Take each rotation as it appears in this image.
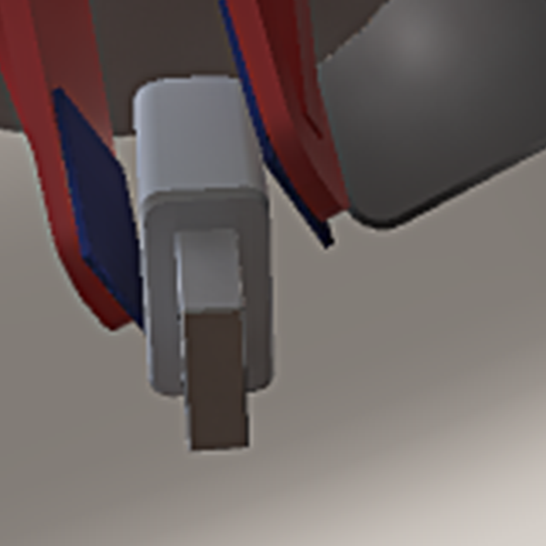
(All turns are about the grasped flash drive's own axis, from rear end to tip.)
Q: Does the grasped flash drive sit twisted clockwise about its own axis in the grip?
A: Yes
